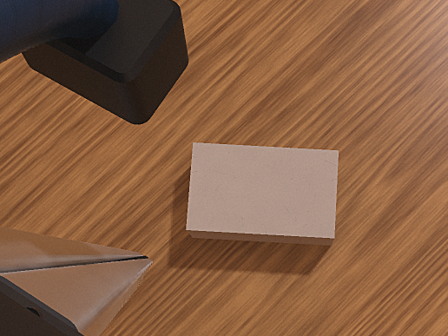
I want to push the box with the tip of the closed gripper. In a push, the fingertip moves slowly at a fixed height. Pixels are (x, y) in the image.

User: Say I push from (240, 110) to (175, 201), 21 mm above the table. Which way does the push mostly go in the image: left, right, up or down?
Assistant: down

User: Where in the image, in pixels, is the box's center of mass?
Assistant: (263, 195)

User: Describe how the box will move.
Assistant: It slides, and turns counterclockwise by about 35° (seen from above).
